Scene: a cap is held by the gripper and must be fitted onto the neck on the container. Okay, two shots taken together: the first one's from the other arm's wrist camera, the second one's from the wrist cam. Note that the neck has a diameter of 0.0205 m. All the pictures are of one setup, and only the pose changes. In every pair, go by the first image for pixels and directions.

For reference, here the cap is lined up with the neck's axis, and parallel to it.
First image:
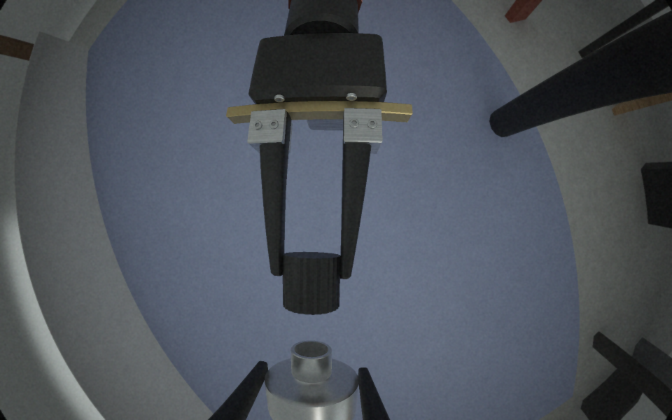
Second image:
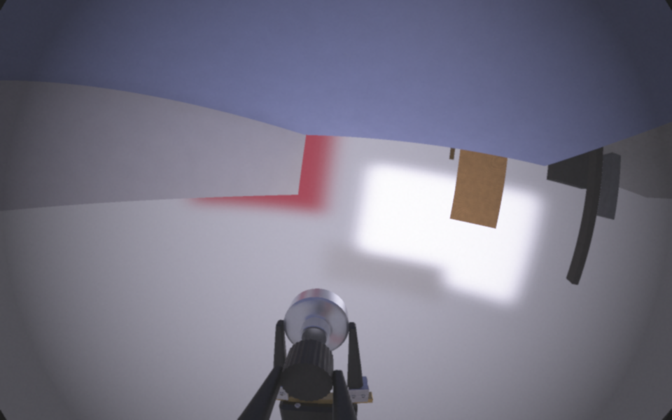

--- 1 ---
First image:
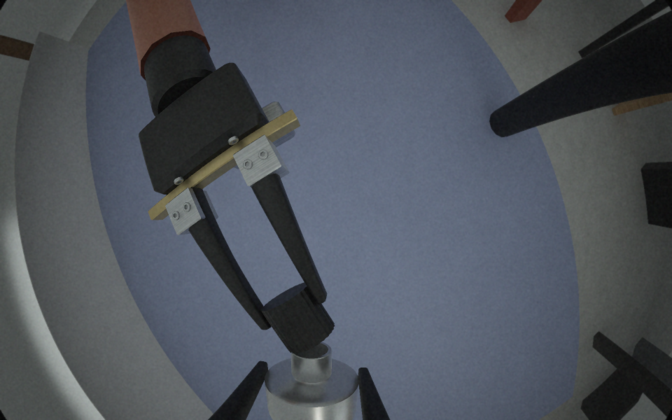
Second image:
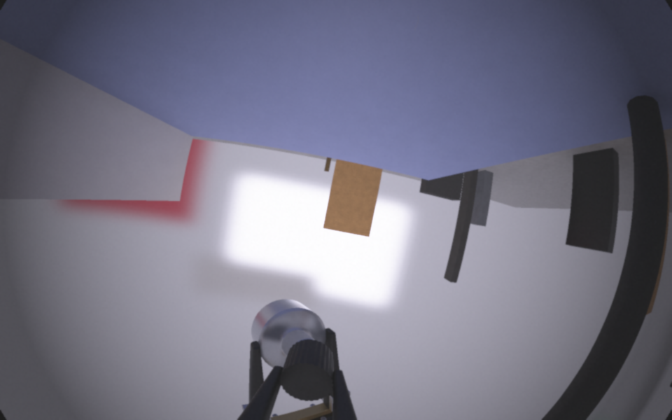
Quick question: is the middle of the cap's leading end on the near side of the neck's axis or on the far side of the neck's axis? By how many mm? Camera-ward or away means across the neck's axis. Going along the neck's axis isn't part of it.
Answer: 0.3 mm to the far side

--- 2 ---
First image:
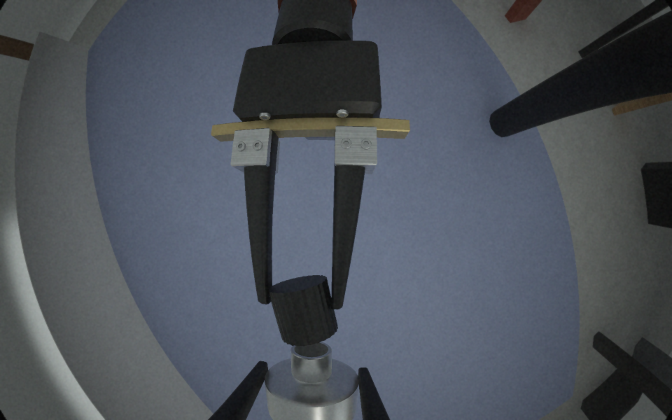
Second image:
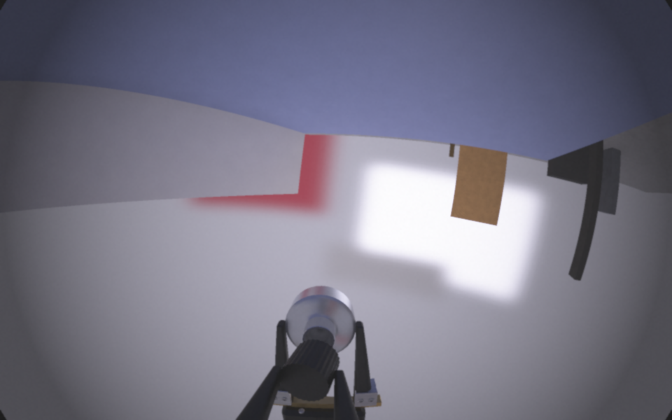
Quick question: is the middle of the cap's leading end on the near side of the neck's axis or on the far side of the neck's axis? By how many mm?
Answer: 5.4 mm to the near side
